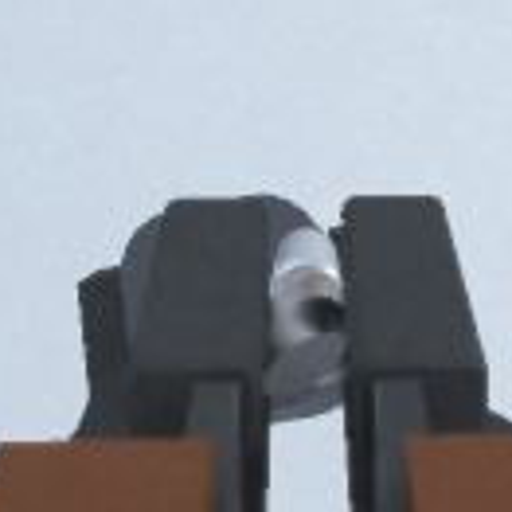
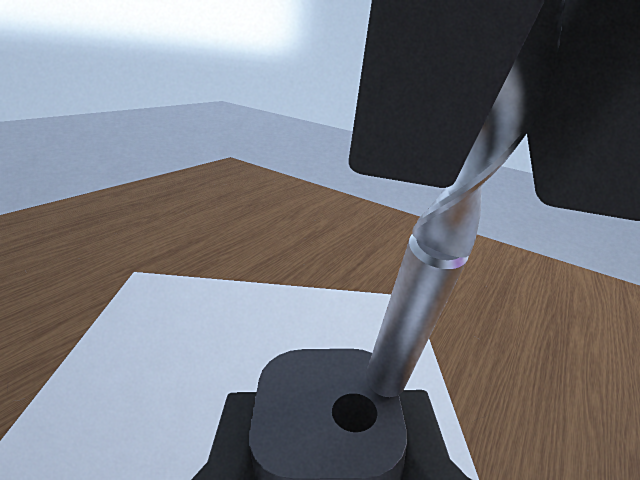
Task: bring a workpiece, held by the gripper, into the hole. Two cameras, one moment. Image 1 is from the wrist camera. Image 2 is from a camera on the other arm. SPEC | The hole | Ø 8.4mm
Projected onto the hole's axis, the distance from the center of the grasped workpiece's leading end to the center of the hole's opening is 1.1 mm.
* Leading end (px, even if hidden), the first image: [306, 258]
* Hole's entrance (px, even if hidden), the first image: [266, 316]
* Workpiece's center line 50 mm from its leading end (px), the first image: [305, 310]
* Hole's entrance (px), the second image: [354, 411]
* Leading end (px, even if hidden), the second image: [385, 379]
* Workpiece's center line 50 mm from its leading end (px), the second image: [474, 159]
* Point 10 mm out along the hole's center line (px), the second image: [355, 372]
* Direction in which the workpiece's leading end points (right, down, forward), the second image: [-0.08, 0.73, 0.68]
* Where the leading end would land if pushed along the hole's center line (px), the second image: [384, 383]
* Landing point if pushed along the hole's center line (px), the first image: [307, 259]
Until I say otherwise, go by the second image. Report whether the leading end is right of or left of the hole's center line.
Right
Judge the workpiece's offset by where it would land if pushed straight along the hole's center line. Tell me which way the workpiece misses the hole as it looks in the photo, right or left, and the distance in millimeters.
Right, 5 millimeters
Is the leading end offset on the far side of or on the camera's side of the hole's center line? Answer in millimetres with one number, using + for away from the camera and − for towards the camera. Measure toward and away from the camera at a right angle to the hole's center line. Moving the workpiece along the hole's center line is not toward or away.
7
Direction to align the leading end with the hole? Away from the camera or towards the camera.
Towards
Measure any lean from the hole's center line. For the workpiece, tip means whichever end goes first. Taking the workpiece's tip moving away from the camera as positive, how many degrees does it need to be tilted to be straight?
-14°
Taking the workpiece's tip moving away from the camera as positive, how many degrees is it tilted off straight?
14°
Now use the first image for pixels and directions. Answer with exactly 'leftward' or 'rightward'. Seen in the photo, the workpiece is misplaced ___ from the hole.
rightward
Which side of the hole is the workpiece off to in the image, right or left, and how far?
Right, 5 mm
